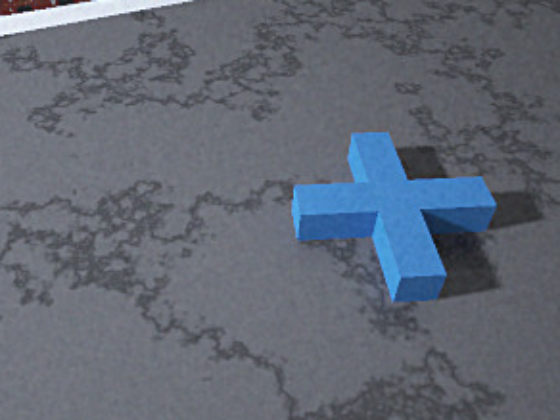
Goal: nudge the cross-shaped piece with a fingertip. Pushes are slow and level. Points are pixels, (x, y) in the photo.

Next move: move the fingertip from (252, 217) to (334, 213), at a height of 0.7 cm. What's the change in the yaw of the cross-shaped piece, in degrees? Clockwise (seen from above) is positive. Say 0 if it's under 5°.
0
